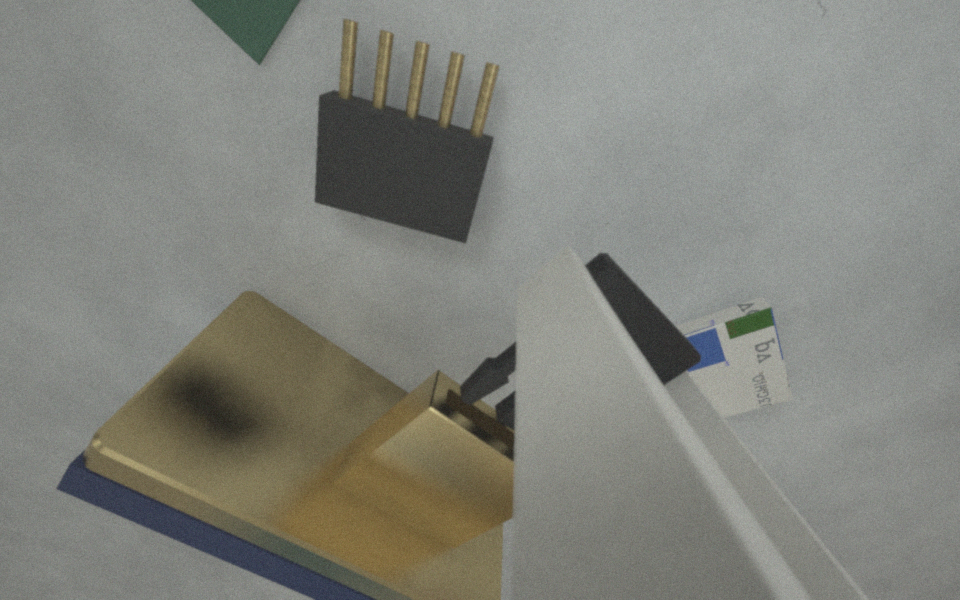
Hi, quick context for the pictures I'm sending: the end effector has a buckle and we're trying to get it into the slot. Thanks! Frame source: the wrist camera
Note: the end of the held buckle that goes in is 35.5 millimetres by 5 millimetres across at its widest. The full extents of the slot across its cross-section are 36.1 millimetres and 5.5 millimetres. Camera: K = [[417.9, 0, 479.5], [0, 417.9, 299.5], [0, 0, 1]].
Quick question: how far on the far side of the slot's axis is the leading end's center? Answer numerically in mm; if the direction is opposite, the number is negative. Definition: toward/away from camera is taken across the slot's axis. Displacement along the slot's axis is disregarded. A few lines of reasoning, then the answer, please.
Leading end at (504, 419), slot at (500, 431)
Gap along the axis ≈ 1.4 mm
Pushed straight in, it lands at (500, 421)
Its miss has a component of 5.6 px farther from the camera
Scale that way ≈ 2.19 px/mm
Offset = 5.6 / 2.19 = 2.6 mm
So: 2.6
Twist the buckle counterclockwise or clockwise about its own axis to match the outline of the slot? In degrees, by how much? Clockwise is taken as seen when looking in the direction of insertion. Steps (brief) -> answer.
Across its leading end, its midline runs from (460, 392) to (542, 443)
Matched to the slot, that would run from (460, 385) to (544, 450)
So it's rolled about 8° counterclockwise
So: Clockwise, 8°
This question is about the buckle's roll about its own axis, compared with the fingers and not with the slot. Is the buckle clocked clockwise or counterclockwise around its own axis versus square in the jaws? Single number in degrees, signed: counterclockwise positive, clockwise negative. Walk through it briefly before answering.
Across its leading end, its midline runs from (460, 392) to (542, 443)
Square in the fingers, that would run from (460, 385) to (544, 450)
So it's rolled about 8° counterclockwise
So: 8
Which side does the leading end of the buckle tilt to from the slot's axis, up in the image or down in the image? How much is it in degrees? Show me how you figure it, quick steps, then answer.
Leading end at (504, 419)
30 mm back along its center line: (595, 353)
If it were straight, that would be at (594, 358)
The difference has a component of 4.4 px up in the image
At about 4.41 px/mm, that's 4.4 / 4.41 = 1.0 mm
Its tail end leans asin(1.0 / 30) = 2° that way, so its leading end points down in the image
So: Down, 2°
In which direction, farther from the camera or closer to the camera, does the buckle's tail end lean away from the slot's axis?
Farther
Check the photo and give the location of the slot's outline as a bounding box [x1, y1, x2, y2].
[444, 387, 548, 473]
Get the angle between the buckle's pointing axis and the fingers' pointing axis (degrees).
90°
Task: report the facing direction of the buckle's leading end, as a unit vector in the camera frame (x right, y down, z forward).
[-0.71, 0.62, 0.33]
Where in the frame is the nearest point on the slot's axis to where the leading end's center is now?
(503, 429)
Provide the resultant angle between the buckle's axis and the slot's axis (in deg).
7°
